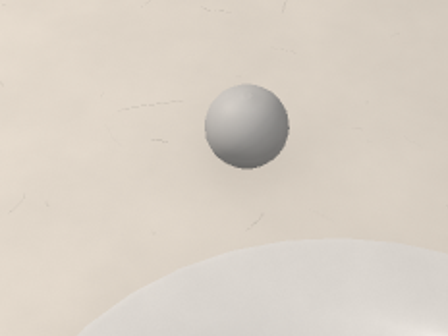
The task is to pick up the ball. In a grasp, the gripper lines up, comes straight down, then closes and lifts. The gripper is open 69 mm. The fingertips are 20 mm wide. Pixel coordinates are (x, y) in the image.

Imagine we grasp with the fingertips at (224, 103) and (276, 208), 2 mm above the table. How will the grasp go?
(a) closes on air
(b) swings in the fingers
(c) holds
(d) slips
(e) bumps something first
c
